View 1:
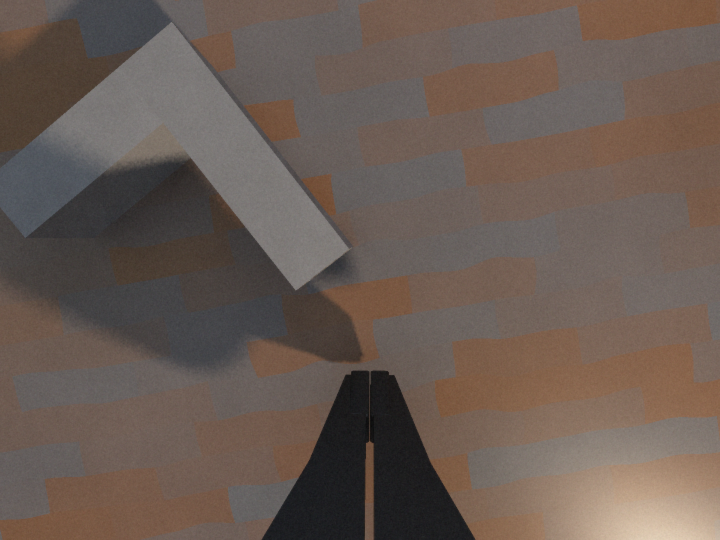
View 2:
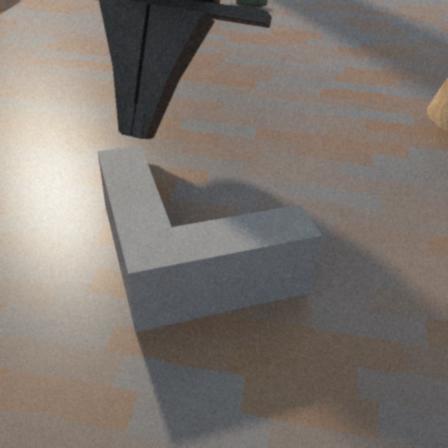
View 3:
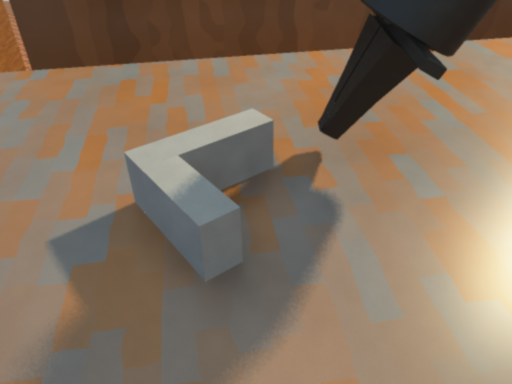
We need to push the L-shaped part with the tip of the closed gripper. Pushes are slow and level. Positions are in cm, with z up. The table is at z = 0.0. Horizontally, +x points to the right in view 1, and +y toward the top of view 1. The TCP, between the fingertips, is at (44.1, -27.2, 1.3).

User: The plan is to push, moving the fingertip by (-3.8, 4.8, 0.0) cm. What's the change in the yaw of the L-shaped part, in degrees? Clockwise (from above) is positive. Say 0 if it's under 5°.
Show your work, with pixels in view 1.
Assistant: The push goes from (369, 384) to (255, 239).
In view 1, it goes mostly up.
The center of mass is at (192, 165).
The push's line passes through the center of mass.
Pushing up, through the center of mass, slides it with almost no turn.
Answer: 0
